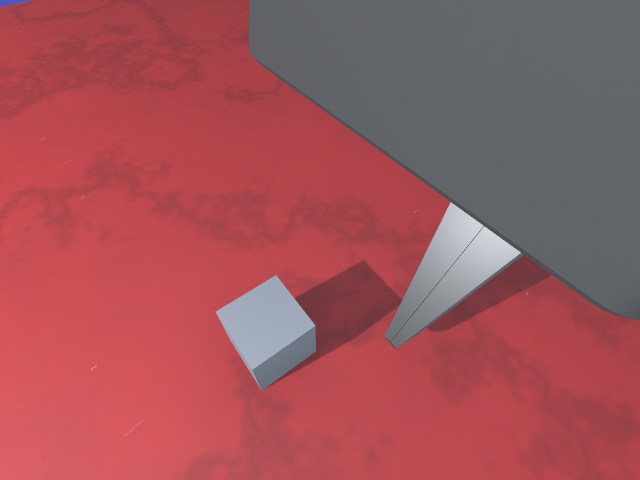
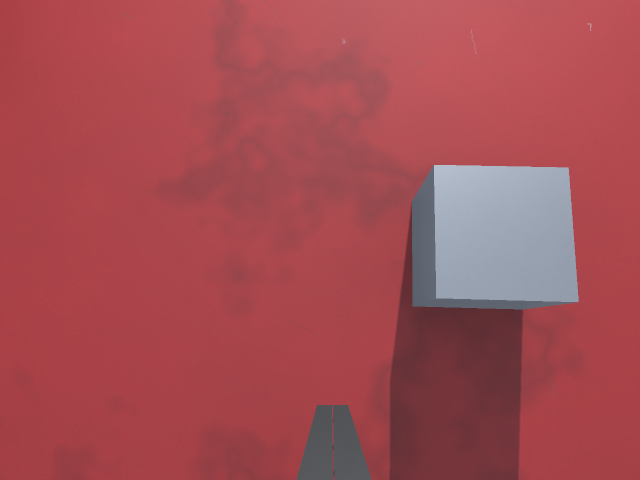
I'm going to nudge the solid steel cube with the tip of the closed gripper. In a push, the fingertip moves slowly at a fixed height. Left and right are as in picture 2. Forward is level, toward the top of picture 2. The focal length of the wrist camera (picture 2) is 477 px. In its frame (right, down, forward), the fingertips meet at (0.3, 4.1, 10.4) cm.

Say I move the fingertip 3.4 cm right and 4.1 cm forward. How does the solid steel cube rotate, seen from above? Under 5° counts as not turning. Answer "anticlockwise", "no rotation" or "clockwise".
clockwise

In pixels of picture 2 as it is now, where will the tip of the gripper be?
(476, 244)
